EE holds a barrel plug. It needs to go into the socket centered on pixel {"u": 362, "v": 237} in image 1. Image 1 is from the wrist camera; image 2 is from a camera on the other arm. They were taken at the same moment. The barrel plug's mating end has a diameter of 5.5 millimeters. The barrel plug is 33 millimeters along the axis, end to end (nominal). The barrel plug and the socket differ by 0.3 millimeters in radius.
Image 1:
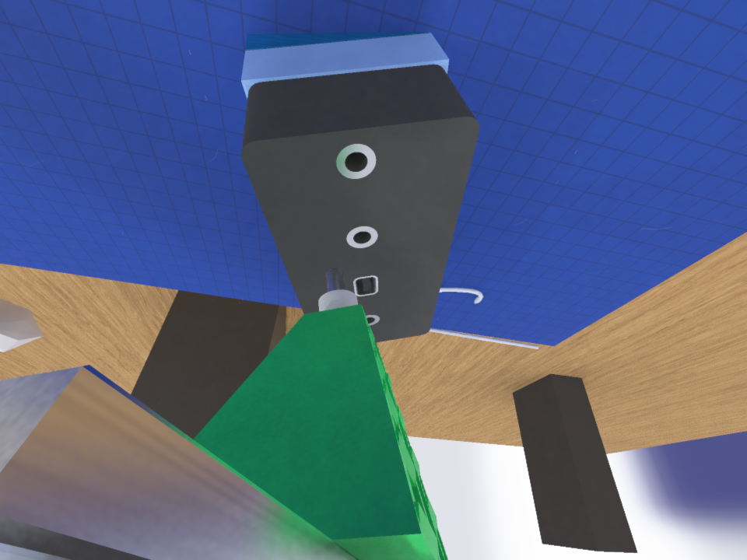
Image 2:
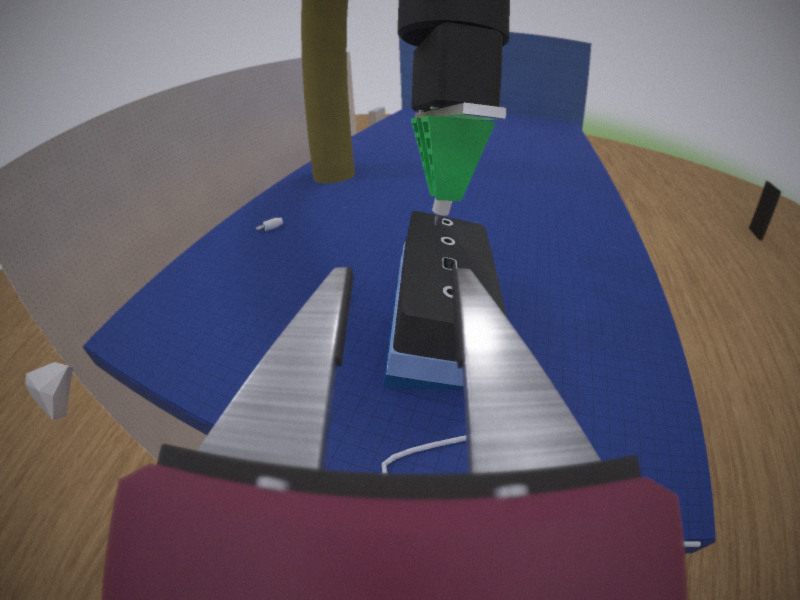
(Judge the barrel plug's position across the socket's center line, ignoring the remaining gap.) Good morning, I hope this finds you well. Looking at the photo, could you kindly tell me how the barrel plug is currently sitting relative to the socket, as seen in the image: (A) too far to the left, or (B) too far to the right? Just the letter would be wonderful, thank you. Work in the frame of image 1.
A
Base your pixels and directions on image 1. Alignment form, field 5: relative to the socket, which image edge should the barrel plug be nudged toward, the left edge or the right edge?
Right edge
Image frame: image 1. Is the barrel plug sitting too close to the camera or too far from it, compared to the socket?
Too far
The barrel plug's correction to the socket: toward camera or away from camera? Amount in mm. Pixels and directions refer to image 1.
Toward camera, 1.4 mm.
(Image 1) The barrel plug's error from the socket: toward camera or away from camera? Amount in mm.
Away from camera, 1.4 mm.
